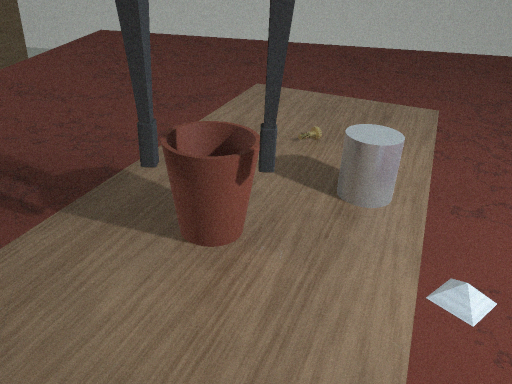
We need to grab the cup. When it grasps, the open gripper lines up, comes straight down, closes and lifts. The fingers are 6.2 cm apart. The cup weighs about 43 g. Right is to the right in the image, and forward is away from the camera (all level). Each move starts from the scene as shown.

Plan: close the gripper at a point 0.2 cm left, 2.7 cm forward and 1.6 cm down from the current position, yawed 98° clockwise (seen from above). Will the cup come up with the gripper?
No.

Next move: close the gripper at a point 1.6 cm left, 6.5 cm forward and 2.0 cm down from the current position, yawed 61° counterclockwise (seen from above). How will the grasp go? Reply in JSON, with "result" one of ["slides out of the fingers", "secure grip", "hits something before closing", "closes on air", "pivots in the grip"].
{"result": "hits something before closing"}
